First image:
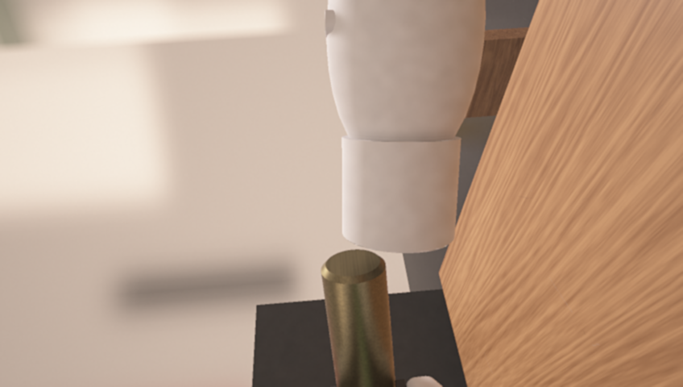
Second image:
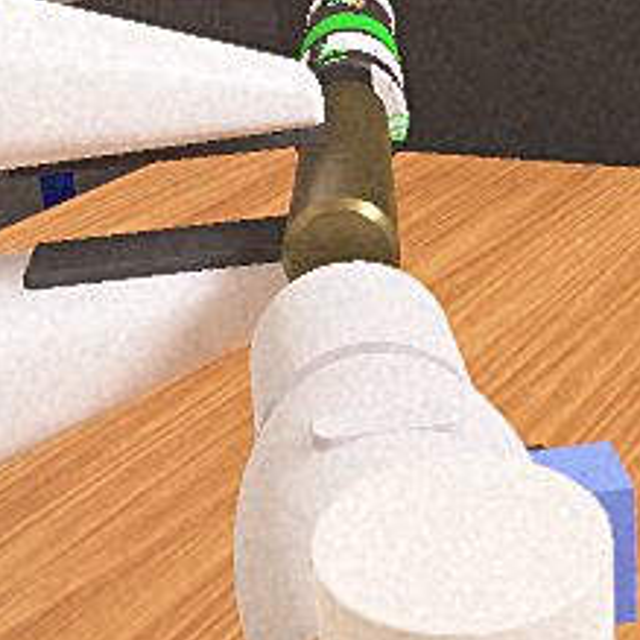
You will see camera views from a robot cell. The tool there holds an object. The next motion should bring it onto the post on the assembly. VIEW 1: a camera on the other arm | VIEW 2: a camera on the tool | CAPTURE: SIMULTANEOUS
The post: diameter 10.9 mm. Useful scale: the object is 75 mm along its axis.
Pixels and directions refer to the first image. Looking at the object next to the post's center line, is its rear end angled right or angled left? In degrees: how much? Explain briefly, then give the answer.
Leading end at (397, 233)
30 mm back along its center line: (403, 39)
If it were straight, that would be at (384, 38)
The difference has a component of 21.2 px right
At about 7.03 px/mm, that's 21.2 / 7.03 = 3.0 mm
Its rear end leans asin(3.0 / 30) = 6° that way, so its leading end points left
Answer: right, 6°

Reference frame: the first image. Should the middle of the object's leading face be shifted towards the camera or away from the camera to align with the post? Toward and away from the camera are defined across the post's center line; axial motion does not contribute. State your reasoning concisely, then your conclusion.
The first image: leading end at (397, 233), post at (352, 261)
The second image: leading end at (351, 354), post at (341, 257)
Let g be the gap along the axis, d the offset away from the first image's camera, and s the offset to the right in the first image
s ≈ 7.7 mm
In the first image it looks 3.7 mm out along the axis: 0.88 g + 0.47 d - 0.03 s = 3.7
In the second image it looks 1.2 mm across the axis (right is positive): 1.0 d + 0.06 s = 1.2
Solving: g = 4.1 mm, d = 0.7 mm
Answer: towards

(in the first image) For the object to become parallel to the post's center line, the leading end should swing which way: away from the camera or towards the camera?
away
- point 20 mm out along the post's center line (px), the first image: (339, 143)
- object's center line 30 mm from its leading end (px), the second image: (396, 550)
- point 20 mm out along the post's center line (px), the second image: (338, 335)
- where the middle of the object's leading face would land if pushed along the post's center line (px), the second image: (351, 338)
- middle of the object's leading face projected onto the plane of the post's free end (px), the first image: (398, 256)

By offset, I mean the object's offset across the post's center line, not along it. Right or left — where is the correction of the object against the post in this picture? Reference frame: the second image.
Left
